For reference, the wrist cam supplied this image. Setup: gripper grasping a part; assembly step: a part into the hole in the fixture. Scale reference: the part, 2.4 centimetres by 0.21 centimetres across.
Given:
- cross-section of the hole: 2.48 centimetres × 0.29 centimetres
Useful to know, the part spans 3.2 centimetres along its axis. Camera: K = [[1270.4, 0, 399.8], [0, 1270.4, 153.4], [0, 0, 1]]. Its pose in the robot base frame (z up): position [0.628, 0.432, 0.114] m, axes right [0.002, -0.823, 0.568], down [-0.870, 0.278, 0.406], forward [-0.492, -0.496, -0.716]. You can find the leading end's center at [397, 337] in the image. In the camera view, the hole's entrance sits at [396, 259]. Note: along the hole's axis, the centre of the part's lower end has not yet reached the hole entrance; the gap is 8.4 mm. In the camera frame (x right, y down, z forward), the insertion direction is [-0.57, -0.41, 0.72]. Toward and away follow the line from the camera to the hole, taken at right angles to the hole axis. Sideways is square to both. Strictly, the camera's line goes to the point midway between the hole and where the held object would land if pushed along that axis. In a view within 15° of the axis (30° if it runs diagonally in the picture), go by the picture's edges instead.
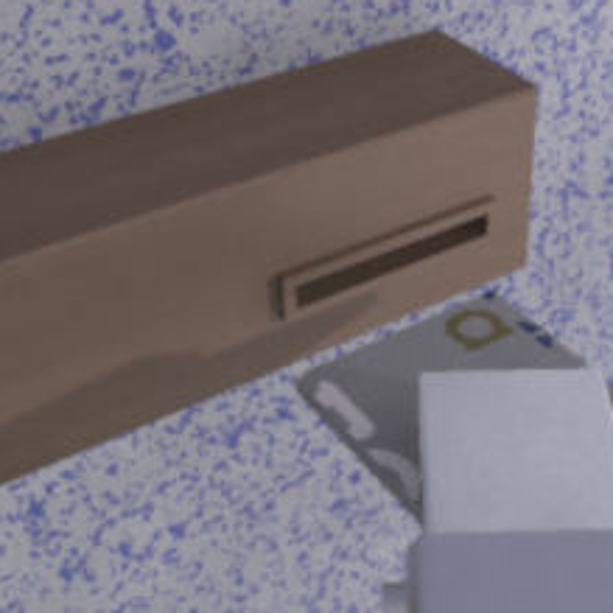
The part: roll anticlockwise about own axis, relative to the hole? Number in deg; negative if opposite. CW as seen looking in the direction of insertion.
+1
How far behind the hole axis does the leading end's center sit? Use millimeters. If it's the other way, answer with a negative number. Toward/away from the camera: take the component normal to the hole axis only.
-1
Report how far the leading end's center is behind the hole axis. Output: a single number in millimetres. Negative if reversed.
-1
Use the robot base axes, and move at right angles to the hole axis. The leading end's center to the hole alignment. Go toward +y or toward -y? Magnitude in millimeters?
-y, 6 mm
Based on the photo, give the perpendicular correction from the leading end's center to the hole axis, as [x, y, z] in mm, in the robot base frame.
[2.6, -5.6, 0.0]
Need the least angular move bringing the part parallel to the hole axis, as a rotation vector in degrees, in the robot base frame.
[0, 0, 0]
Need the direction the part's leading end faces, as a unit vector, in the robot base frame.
[0.00, 0.00, -1.00]
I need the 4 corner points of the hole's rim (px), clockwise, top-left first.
[295, 286], [488, 213], [487, 234], [296, 309]
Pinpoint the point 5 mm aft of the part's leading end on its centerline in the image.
[426, 363]
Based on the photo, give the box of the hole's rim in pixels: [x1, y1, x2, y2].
[295, 213, 488, 309]
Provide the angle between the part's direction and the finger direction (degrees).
33°
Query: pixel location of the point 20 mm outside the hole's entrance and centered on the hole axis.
[514, 357]
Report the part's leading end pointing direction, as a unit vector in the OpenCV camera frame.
[-0.57, -0.41, 0.72]
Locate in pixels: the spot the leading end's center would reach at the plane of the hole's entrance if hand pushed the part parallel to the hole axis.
[352, 297]
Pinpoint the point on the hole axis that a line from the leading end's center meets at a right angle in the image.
[442, 297]
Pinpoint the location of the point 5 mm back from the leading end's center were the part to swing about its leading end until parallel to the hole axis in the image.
[426, 363]
